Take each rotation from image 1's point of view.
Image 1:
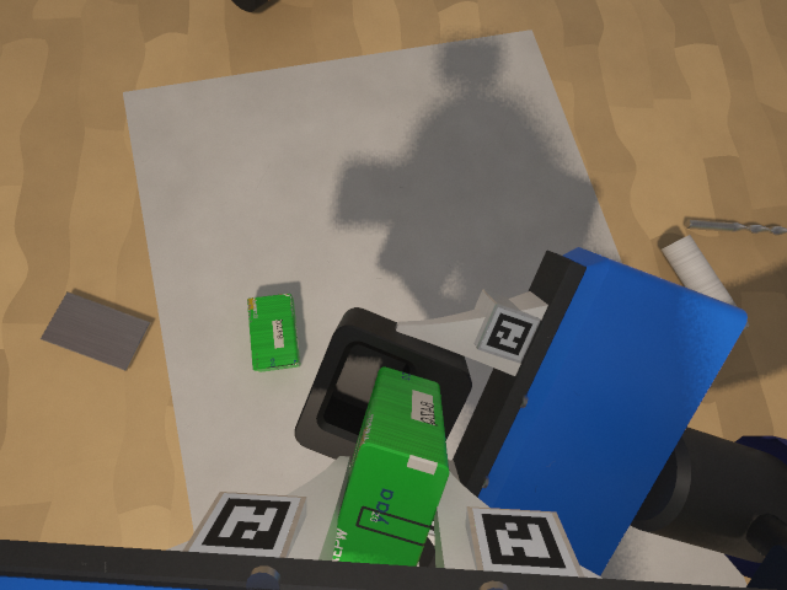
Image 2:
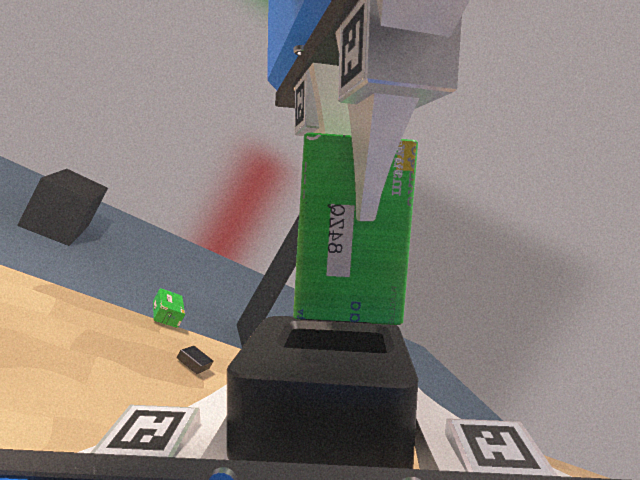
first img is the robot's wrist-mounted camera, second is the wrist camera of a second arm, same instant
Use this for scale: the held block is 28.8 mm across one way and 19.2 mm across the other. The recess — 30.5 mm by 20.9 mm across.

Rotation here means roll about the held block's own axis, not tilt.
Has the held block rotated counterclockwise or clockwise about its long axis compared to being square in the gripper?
Clockwise
